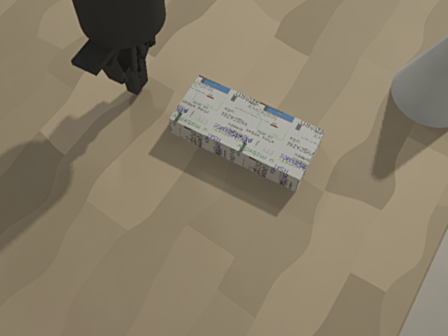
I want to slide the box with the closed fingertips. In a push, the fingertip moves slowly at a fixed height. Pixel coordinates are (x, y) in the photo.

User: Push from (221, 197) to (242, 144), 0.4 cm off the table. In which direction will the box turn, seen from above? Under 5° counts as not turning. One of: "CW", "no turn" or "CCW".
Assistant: no turn
